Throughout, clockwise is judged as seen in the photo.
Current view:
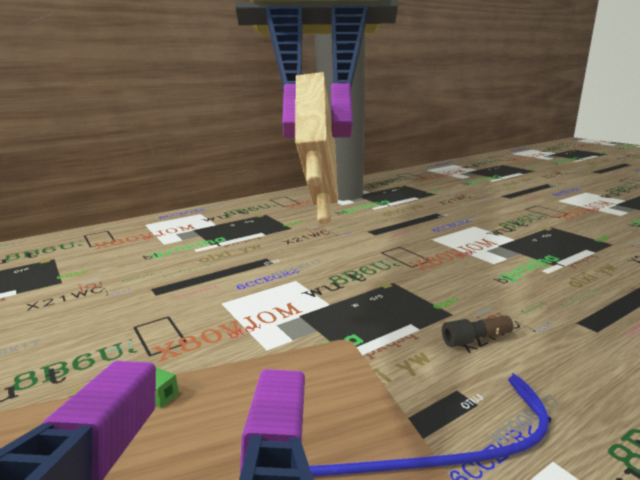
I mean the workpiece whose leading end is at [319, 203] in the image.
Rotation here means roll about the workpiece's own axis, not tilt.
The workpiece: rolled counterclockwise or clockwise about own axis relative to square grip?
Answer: Counterclockwise
